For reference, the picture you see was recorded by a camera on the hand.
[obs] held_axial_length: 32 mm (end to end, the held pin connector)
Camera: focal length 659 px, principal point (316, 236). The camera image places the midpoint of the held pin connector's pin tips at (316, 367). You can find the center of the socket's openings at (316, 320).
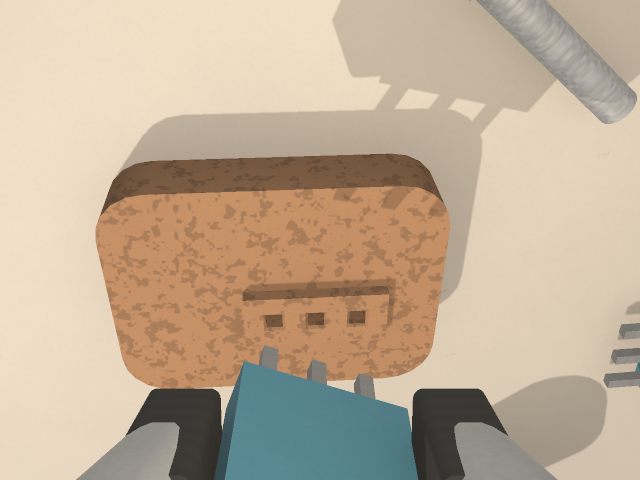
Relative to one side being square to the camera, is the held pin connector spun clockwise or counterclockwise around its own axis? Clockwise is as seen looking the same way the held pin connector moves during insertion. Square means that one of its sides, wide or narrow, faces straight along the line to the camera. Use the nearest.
clockwise

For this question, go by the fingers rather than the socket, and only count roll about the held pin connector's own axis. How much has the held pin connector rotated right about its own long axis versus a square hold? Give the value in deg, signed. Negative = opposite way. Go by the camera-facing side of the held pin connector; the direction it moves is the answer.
19.8

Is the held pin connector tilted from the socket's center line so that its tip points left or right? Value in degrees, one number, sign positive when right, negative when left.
3.6

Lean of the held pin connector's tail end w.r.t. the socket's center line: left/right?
left

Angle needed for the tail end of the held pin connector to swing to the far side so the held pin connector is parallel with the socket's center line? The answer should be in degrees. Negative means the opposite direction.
9.6

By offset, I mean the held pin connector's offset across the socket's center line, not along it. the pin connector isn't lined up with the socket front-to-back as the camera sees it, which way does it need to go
back, away from the camera

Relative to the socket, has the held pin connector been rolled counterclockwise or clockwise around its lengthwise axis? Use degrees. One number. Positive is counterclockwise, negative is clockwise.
-19.8

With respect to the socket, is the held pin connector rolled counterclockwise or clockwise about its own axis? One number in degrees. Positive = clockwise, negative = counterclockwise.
19.8

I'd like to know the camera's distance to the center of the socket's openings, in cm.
12.7 cm

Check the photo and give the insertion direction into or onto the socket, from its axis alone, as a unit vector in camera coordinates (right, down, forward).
[-0.08, -0.57, 0.82]

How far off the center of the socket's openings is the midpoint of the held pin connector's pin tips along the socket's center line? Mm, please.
20 mm

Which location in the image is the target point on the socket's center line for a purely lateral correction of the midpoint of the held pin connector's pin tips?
(325, 400)

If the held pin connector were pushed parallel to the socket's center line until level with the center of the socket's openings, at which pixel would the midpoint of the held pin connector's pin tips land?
(308, 288)
